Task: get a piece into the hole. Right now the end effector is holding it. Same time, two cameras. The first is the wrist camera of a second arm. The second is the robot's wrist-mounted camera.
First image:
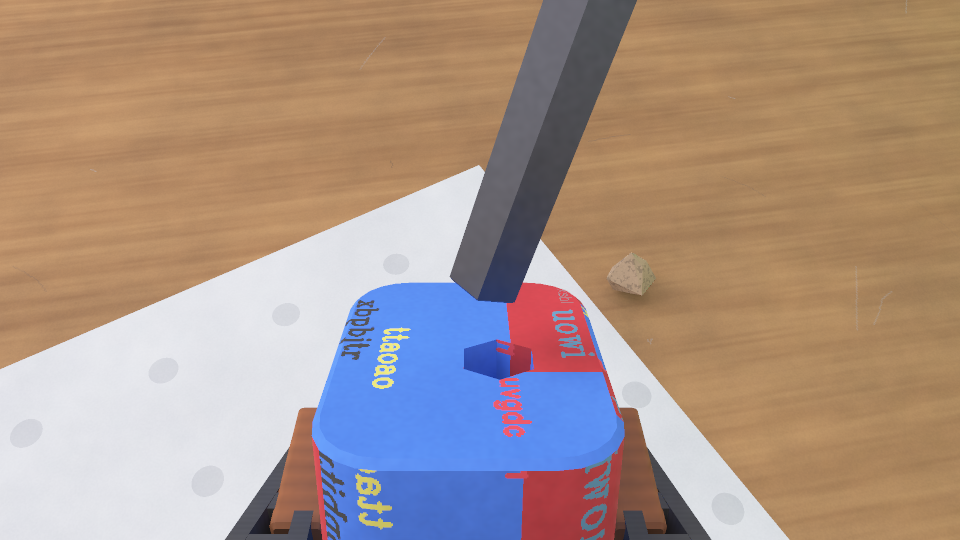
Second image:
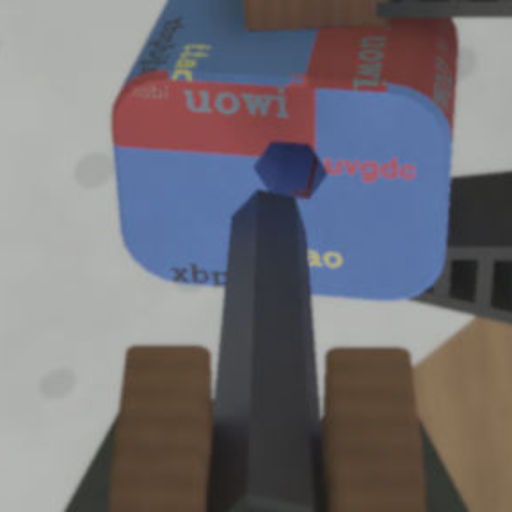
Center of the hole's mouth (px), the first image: (498, 358)
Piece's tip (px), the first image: (484, 283)
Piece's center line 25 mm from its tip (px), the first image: (567, 61)
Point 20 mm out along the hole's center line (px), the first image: (501, 184)
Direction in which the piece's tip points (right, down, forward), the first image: [-0.29, 0.81, 0.51]
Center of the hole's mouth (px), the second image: (290, 170)
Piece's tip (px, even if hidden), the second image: (269, 222)
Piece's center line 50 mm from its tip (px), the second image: (267, 441)
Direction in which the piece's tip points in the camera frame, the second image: [0.01, -0.22, 0.97]
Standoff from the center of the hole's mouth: 8.5 mm
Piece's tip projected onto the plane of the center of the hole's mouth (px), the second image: (280, 180)
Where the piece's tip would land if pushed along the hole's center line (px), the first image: (484, 353)
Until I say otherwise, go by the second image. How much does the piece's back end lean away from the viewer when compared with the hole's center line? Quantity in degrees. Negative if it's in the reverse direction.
-18.3
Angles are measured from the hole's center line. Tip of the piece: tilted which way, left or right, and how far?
4.8° to the left
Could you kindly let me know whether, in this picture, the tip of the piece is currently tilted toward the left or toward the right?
The tip is tilted toward the left.
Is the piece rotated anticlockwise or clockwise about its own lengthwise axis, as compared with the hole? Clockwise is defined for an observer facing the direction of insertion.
Clockwise
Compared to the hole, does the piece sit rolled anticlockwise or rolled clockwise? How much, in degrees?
Clockwise, 13.0°
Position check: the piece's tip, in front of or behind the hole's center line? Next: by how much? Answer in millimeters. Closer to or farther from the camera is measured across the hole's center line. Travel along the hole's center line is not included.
Behind, 1.8 mm
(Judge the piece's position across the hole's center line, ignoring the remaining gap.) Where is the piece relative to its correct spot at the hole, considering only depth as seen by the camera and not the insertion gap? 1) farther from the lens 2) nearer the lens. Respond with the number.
1
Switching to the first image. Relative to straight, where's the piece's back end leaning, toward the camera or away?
It's leaning toward the camera.
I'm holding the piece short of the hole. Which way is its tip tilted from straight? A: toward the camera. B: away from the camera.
B
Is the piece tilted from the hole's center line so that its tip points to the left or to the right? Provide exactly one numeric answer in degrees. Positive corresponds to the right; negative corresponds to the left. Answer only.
-16.9
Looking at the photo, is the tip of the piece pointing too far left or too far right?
It's pointing too far left.
